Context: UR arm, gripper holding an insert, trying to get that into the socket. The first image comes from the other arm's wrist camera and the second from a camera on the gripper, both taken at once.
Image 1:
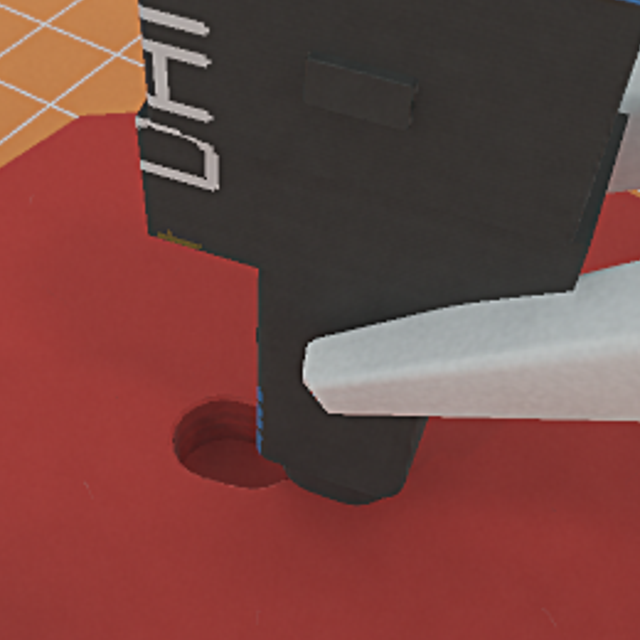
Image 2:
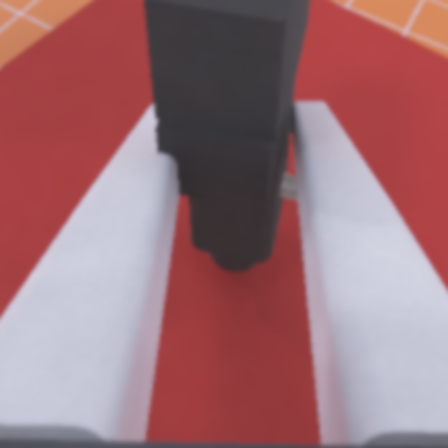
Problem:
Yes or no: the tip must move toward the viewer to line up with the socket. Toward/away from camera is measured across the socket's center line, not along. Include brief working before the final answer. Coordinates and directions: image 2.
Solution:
Image 2: tip at (238, 238), socket at (251, 185)
Image 1: tip at (339, 463), socket at (238, 440)
Let g be the gap along the axis, d the offset away from image 2's camera, and s the offset to the right in image 2
s ≈ -0.3 mm
In image 2 it looks -9.9 mm out along the axis: 0.6 g + 0.8 d = -9.9
In image 1 it looks 11.9 mm across the axis (right is positive): -0.92 d + 0.4 s = 11.9
Solving: g = 0.9 mm, d = -13.1 mm
So: no
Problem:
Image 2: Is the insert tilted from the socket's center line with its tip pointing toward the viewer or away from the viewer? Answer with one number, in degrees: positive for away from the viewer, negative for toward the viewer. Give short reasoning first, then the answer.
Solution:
If it were straight, the insert would be seen about 33° from end-on
It's seen about 29° from end-on
Its top leans 33 - 29 = 4° toward the viewer, so its tip points away from the viewer
So: +4
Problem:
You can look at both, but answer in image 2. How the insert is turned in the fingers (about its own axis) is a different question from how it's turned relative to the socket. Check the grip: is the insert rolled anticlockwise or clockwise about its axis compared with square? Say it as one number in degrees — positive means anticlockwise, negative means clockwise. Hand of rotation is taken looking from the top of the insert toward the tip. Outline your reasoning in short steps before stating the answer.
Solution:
Across its tip, its midline runs from (213, 233) to (264, 243)
Square in the fingers, that would run from (212, 237) to (264, 238)
So it's rolled about 12° clockwise
So: -12
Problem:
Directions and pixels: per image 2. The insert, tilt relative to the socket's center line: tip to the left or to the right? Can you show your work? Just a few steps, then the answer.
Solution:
Tip at (238, 238)
50 mm back along its center line: (242, 64)
If it were straight, that would be at (277, 51)
The difference has a component of 30.7 px to the left
At about 6.67 px/mm, that's 30.7 / 6.67 = 4.6 mm
Its top leans asin(4.6 / 50) = 5° that way, so its tip points to the right
So: right
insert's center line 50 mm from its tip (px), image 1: (376, 171)
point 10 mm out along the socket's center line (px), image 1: (233, 388)
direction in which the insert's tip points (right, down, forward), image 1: [-0.01, 0.55, 0.84]
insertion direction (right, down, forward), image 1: [0.03, 0.64, 0.77]
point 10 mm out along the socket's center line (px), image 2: (257, 155)
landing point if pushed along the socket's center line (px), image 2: (238, 241)
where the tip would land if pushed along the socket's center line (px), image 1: (339, 468)
